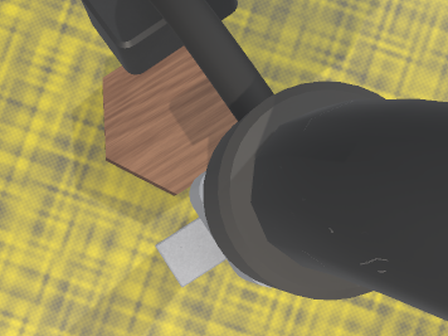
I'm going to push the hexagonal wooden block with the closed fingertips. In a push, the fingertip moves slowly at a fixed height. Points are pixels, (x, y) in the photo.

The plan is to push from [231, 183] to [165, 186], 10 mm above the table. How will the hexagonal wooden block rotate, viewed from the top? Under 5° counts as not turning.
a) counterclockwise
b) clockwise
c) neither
b
